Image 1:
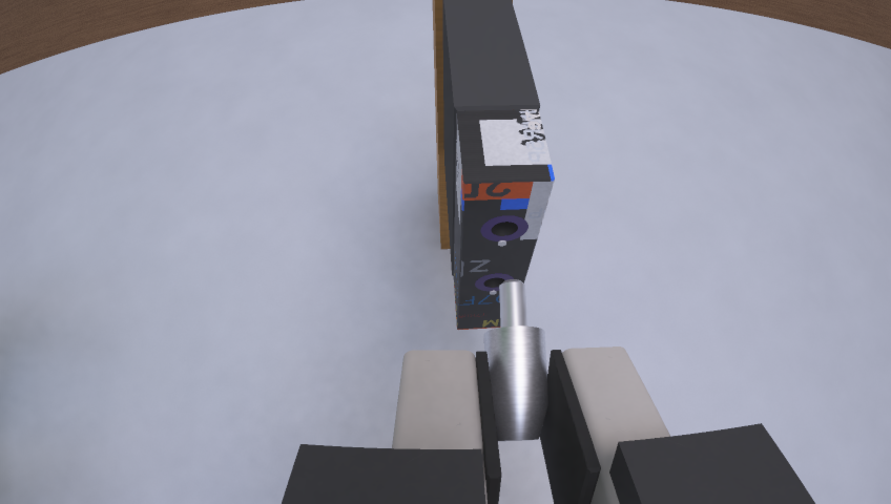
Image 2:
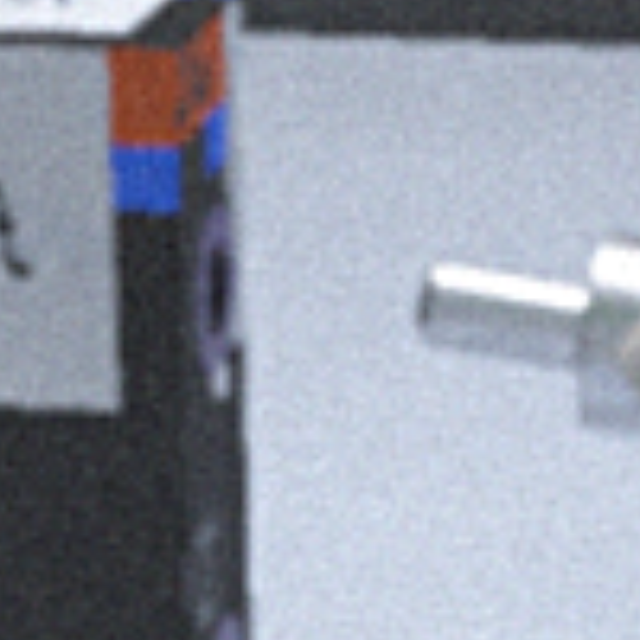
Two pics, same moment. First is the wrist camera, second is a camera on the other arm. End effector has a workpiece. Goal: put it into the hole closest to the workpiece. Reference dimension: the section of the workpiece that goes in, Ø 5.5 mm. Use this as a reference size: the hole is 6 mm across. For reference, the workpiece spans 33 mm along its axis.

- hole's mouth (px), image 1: (504, 229)
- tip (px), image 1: (512, 282)
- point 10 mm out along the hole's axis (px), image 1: (509, 268)
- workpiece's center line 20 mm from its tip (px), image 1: (516, 377)
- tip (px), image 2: (424, 302)
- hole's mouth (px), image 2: (216, 291)
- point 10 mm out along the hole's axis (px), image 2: (374, 298)
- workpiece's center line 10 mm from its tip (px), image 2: (582, 329)
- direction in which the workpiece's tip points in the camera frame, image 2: [-0.97, -0.18, 0.15]
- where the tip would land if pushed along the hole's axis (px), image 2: (217, 293)
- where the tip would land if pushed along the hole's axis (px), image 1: (505, 229)
